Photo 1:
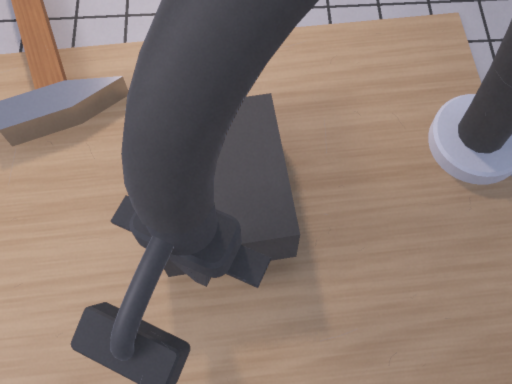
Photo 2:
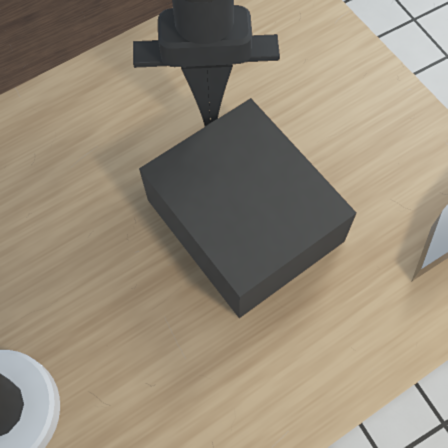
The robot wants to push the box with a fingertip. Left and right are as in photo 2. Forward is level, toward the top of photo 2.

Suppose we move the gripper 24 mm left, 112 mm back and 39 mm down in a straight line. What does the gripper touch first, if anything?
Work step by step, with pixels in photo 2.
Path of the gripper's tip: (210, 123) to (183, 256)
Height above the table: 30 mm to -9 mm
After 7 mm, a finger hits the box at (217, 119).
Answer: The box
